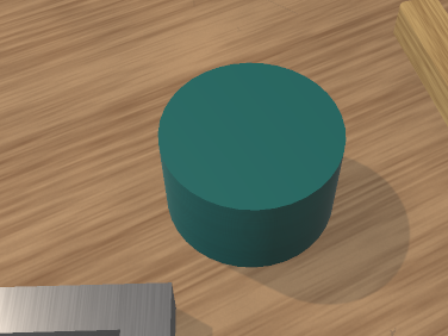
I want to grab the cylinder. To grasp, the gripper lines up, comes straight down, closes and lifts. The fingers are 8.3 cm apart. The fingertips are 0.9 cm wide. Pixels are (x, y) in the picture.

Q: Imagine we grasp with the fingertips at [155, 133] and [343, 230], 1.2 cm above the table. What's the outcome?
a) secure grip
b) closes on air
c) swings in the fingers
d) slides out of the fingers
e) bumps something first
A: a
